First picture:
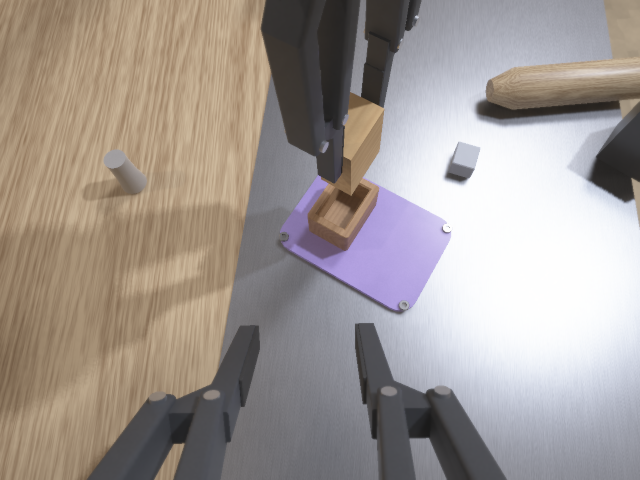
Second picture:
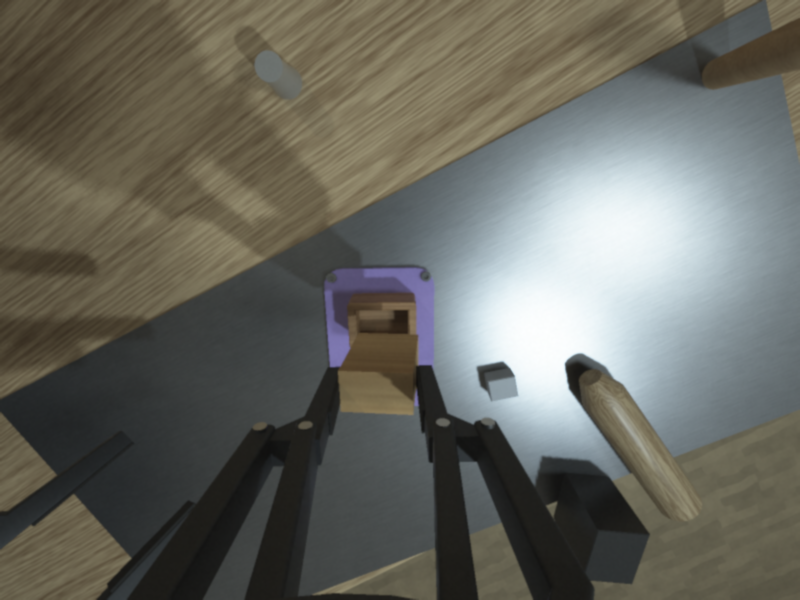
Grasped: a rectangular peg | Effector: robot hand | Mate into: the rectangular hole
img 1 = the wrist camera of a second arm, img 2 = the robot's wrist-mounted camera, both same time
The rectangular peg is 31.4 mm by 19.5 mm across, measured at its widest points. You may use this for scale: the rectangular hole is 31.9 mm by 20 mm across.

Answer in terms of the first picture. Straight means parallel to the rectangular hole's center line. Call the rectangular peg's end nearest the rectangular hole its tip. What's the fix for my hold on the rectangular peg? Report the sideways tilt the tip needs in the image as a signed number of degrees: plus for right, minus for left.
-2°

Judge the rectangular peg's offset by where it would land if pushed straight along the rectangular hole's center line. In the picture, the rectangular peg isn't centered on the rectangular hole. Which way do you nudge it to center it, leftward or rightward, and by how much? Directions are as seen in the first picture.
Leftward, 2.9 mm

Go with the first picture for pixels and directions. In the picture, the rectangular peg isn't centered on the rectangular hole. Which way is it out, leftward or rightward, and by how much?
Rightward, 2.9 mm

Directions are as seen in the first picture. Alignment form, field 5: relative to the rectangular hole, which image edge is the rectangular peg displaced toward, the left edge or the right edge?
Right edge

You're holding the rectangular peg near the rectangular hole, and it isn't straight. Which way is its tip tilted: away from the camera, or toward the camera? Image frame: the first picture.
away

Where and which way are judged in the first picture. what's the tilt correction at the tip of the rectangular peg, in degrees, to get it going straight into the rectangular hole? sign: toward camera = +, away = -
+5°

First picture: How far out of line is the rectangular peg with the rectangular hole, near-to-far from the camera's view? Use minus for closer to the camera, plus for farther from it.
+4.5 mm

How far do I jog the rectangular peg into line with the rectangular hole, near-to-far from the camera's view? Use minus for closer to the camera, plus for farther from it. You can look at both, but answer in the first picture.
-4.5 mm

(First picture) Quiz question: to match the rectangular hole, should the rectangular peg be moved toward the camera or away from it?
Toward it
